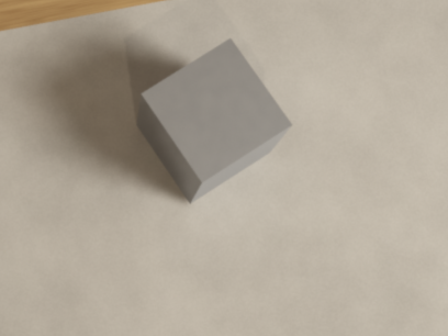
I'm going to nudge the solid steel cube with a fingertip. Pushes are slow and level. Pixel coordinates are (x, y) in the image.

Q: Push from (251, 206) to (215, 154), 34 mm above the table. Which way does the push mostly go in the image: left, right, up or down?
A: up

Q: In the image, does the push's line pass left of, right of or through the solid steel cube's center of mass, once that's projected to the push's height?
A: Left of it

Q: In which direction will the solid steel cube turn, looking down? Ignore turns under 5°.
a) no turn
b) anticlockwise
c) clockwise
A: c
